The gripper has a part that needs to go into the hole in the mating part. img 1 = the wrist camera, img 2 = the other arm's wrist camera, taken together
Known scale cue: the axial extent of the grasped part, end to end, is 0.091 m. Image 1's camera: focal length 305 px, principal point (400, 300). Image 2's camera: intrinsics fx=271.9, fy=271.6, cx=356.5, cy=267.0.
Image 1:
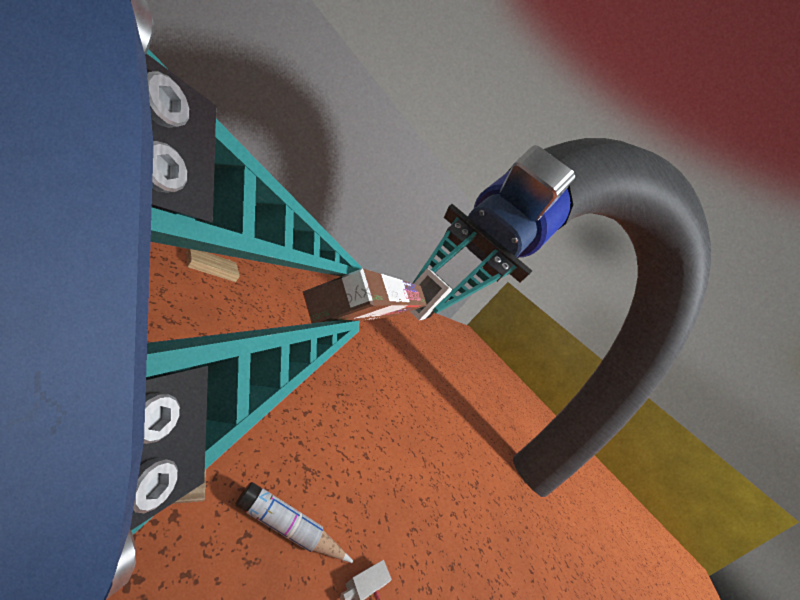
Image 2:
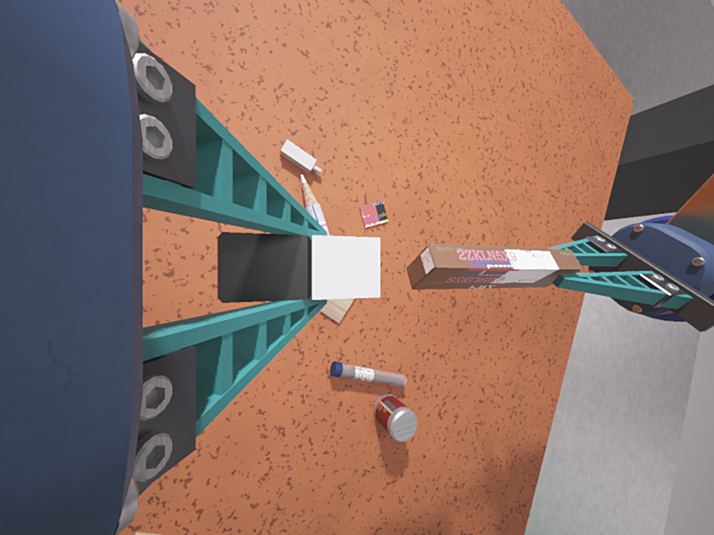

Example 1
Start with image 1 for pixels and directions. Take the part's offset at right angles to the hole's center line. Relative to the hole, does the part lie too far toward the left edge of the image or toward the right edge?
It lies too far toward the left edge.
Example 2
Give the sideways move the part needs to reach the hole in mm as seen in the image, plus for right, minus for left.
+4.8 mm
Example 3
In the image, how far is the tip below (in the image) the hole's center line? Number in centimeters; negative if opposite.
+0.51
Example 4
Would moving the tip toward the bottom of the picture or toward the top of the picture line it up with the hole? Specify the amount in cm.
0.51 cm up
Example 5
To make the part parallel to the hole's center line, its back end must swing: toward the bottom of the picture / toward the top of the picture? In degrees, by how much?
0 degrees
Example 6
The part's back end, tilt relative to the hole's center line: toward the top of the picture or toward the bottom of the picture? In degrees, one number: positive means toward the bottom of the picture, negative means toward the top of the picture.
0
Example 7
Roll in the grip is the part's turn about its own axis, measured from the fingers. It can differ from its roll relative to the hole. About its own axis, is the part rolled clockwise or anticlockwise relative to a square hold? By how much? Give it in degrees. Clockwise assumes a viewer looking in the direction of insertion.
20 degrees anticlockwise
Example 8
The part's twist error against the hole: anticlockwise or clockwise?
The twist error is clockwise.
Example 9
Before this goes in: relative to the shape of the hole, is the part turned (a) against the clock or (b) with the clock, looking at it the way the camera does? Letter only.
b
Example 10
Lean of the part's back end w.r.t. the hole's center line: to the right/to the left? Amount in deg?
1 degree left
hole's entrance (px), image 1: (423, 294)
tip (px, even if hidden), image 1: (406, 301)
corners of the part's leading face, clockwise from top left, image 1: (388, 298), (420, 287), (425, 304), (393, 315)
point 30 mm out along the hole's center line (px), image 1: (414, 293)
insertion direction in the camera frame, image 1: [0.25, 0.01, 0.97]
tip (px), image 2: (418, 267)
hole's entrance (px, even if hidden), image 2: (364, 267)
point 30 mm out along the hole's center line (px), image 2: (429, 267)
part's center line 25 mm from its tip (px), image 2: (463, 268)
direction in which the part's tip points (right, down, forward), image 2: [-0.94, -0.01, -0.33]
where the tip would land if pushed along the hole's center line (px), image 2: (358, 267)
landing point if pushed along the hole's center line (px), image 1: (416, 301)
